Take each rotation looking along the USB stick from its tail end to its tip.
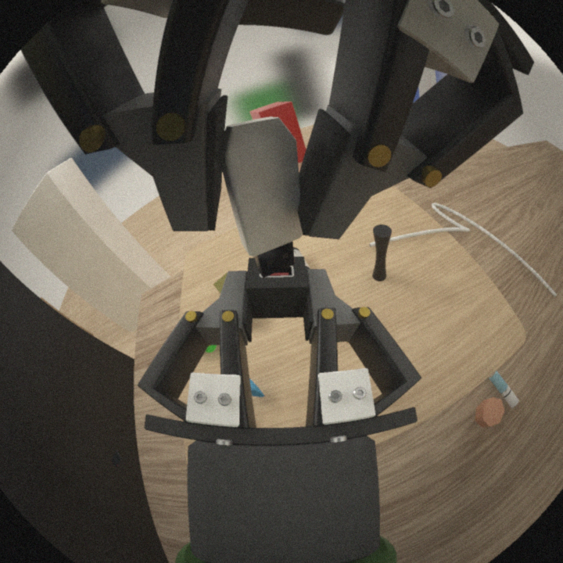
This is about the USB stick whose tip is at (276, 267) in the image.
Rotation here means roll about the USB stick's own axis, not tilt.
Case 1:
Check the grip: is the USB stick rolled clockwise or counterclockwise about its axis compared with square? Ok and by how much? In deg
Counterclockwise, 19 degrees
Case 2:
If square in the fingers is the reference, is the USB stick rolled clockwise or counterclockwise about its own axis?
Counterclockwise
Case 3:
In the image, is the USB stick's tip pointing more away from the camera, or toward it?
Away
